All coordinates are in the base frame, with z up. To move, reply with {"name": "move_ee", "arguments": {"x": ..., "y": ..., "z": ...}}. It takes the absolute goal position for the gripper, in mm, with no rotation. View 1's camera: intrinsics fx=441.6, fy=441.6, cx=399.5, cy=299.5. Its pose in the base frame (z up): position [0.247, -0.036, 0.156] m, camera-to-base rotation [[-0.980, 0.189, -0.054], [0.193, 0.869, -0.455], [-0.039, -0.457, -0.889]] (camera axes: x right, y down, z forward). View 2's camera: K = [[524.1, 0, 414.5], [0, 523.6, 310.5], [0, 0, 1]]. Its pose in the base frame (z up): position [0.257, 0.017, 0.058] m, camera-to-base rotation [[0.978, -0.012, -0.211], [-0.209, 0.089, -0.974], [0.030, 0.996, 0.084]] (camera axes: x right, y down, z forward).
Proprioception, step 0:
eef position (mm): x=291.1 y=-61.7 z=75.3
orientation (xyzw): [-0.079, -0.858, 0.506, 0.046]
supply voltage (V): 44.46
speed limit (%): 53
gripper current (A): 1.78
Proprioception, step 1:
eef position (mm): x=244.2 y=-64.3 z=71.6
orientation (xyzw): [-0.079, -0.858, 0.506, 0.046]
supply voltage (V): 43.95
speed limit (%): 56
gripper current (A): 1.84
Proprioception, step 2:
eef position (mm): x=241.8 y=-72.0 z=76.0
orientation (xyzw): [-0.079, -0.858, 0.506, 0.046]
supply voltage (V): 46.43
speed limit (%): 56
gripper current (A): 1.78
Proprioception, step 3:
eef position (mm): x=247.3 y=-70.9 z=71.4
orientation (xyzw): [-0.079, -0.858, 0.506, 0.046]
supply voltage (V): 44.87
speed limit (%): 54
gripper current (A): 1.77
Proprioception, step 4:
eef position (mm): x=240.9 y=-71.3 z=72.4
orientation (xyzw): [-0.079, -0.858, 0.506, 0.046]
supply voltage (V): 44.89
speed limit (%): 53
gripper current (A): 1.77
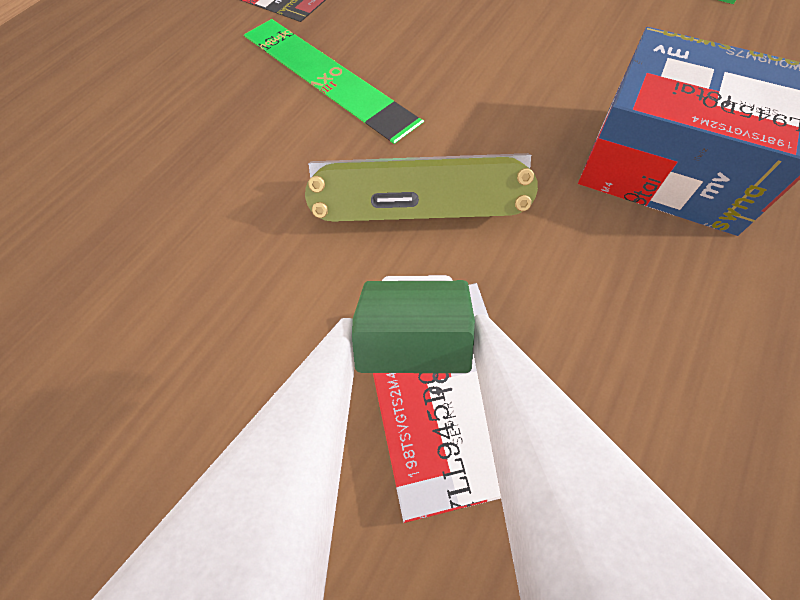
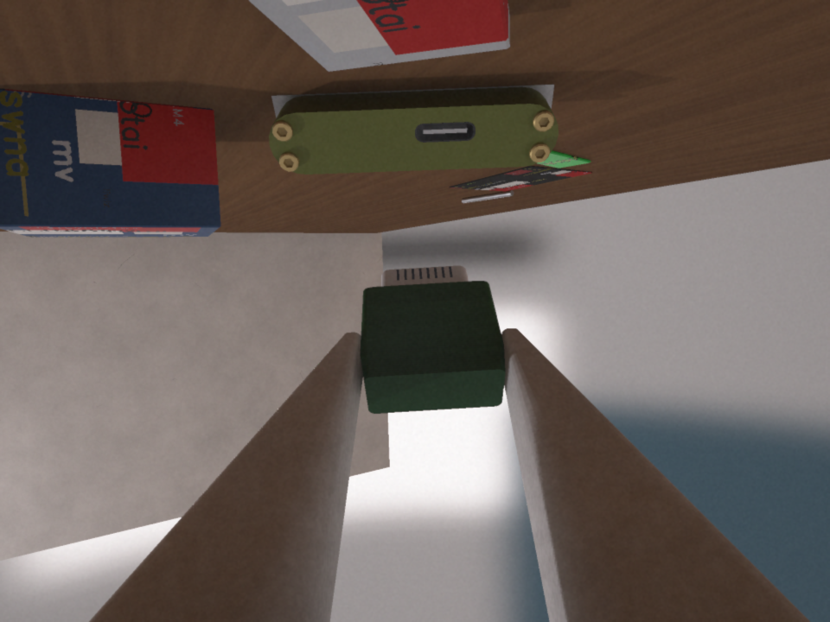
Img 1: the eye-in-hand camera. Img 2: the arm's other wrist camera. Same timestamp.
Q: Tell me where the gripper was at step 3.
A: x=247.3 y=-70.9 z=71.4
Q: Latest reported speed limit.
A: 53%
